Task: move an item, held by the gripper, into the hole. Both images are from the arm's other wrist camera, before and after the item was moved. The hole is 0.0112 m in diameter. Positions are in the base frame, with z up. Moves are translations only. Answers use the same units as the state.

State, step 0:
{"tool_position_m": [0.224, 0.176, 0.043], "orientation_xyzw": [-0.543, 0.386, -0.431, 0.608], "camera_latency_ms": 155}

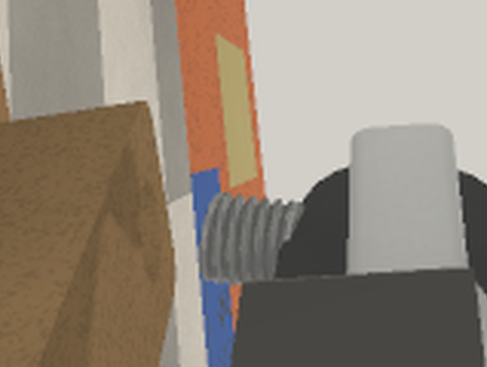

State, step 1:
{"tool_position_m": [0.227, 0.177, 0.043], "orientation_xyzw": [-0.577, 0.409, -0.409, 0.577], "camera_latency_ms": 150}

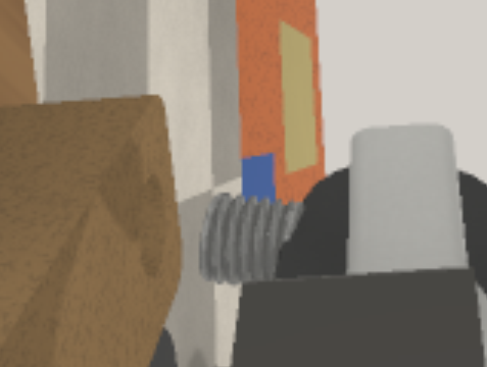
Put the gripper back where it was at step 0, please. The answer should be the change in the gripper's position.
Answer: [-0.003, -0.001, 0.000]
